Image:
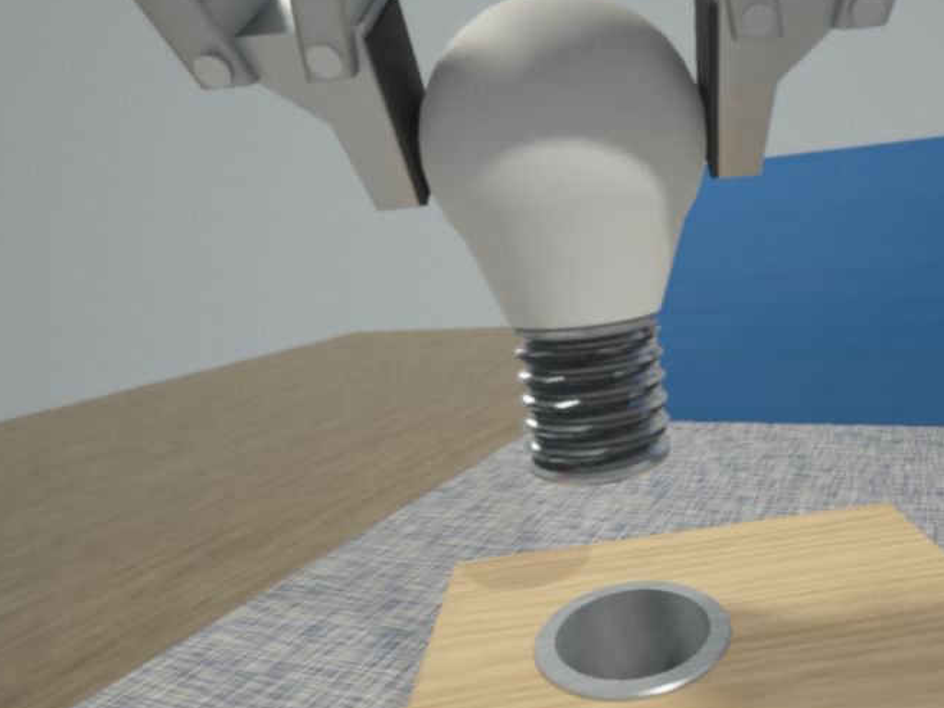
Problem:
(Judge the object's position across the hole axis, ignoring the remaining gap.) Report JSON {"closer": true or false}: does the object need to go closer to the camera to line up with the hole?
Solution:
{"closer": true}
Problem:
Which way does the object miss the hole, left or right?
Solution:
left
